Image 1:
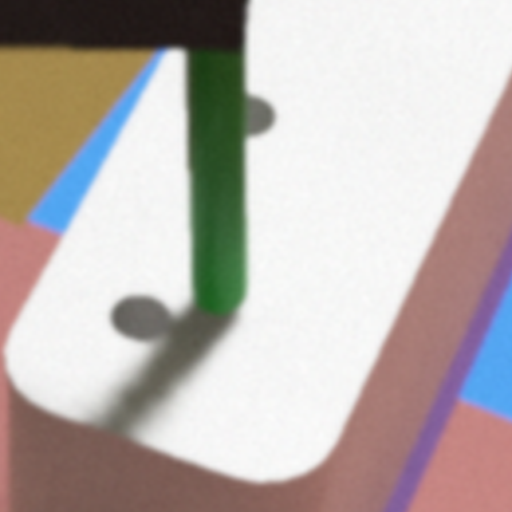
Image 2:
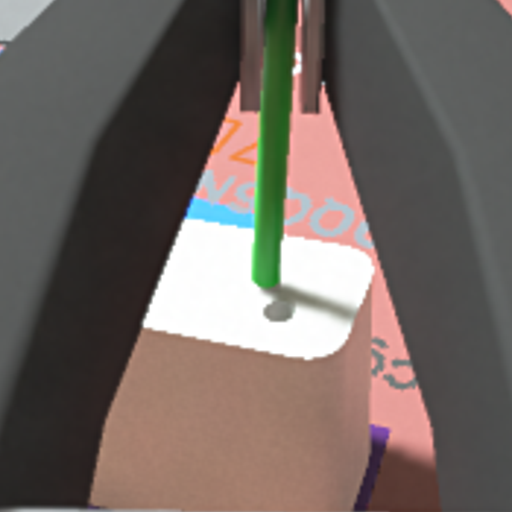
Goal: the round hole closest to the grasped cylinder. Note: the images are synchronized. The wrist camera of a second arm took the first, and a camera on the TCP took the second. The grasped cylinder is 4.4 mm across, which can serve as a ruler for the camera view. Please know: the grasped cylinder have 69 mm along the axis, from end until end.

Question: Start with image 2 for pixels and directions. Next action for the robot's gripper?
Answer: Swing the grasped cylinder's back end 4° left and 4° to the far side, pivoting on its tip. Move the grasped cylinder 2 mm right and 6 mm to the near side. Then guide it straight in.

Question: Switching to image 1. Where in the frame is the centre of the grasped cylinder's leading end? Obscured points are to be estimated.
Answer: [219, 294]

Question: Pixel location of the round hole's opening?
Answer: [140, 317]

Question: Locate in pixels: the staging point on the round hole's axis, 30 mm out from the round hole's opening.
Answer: [154, 16]

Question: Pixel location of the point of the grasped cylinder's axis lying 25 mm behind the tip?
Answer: [215, 63]

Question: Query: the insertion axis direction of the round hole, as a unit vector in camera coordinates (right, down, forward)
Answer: [-0.06, 0.49, 0.87]

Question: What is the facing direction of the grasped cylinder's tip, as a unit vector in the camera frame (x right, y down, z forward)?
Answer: [0.00, 0.43, 0.90]

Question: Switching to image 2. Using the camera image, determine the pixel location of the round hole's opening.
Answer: [278, 311]

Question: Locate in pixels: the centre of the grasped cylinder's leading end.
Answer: [265, 280]

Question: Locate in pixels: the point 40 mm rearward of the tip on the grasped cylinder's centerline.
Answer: [280, 38]

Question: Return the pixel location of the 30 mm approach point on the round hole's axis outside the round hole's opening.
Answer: [276, 123]

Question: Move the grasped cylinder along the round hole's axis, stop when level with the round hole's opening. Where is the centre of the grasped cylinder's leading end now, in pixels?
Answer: [265, 286]

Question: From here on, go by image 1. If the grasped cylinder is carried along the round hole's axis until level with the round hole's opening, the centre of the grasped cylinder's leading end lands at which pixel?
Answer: [218, 303]

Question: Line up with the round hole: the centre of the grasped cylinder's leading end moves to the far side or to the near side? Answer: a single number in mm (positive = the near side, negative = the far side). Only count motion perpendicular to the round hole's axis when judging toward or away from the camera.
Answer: 2
